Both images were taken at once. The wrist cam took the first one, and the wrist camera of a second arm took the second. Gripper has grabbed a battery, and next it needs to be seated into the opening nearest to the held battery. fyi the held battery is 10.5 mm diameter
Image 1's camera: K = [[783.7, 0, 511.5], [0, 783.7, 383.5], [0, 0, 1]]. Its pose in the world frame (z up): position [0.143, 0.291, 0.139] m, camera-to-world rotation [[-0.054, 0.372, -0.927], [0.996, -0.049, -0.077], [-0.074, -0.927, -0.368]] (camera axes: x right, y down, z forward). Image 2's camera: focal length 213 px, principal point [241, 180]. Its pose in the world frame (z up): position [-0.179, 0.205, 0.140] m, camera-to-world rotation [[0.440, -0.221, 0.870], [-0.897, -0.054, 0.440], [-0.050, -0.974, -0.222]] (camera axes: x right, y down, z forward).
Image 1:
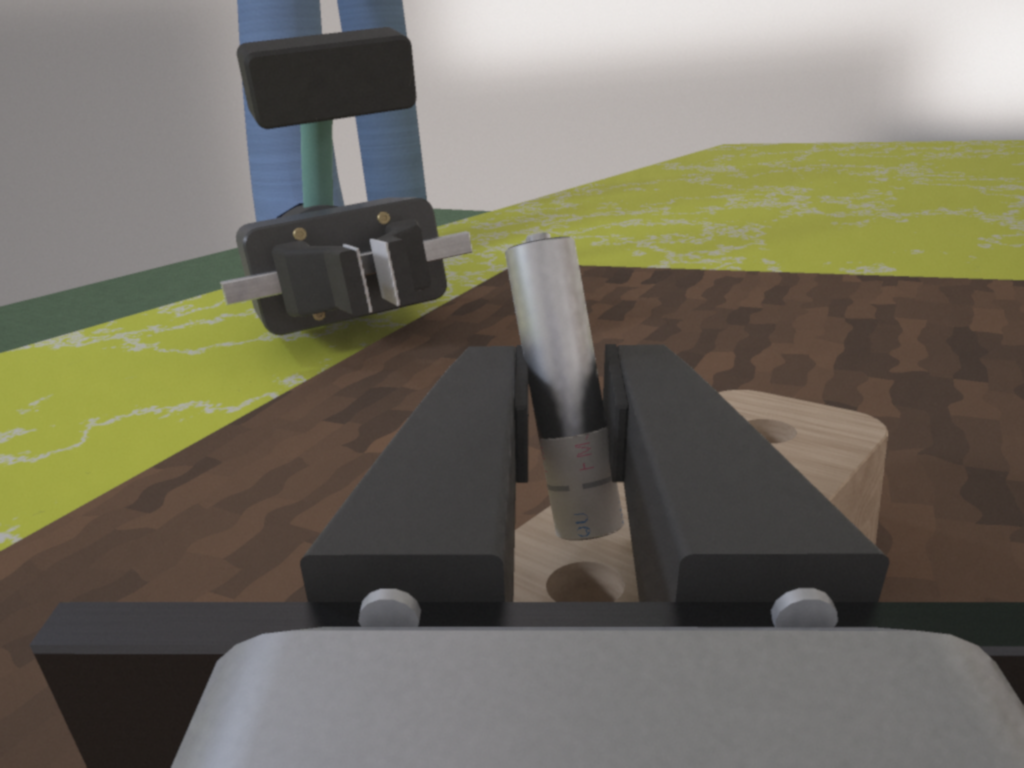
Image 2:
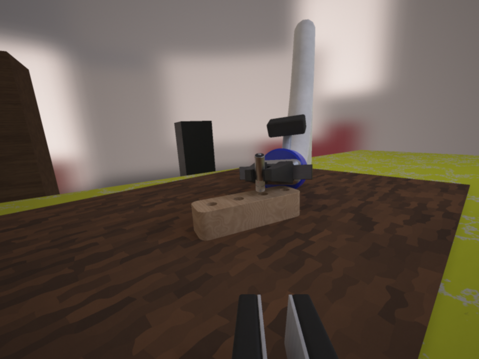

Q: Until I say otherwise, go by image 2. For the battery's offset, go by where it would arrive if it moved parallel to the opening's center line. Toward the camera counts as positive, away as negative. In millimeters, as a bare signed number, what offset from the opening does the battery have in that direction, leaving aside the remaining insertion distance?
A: 4

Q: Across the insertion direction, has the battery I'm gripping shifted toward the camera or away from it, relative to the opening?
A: It has shifted toward the camera.

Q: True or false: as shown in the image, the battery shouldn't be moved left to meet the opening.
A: True

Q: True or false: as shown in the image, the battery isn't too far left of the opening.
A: False

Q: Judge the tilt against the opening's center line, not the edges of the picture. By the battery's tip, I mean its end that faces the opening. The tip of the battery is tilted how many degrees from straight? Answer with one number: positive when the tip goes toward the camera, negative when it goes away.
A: -19°

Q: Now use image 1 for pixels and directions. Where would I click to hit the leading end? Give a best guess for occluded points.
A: [590, 530]

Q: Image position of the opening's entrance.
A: [585, 584]

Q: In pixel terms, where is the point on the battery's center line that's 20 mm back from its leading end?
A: [567, 401]

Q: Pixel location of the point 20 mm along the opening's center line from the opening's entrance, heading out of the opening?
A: [579, 465]

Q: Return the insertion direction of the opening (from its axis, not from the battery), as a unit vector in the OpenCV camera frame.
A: [0.07, 0.93, 0.37]

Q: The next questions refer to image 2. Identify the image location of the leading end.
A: [260, 189]

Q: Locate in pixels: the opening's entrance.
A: [263, 193]

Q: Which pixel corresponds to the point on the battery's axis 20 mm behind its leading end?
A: [260, 174]

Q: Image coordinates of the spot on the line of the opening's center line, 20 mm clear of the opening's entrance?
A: [262, 177]

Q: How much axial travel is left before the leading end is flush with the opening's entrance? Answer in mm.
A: 6 mm

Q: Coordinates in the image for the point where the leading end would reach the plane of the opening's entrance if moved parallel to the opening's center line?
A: [260, 195]

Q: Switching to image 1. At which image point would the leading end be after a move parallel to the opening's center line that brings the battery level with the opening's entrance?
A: [591, 565]

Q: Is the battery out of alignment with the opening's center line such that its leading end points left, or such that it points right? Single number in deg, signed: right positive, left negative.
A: 7

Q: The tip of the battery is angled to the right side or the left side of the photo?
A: It is angled to the right side.

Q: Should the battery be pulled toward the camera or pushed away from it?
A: pulled

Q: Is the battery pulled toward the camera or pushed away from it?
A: pushed
